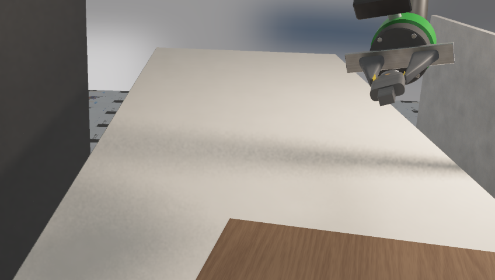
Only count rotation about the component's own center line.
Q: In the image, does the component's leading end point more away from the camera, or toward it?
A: toward

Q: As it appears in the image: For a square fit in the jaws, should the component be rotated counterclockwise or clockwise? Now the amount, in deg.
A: clockwise, 9 deg
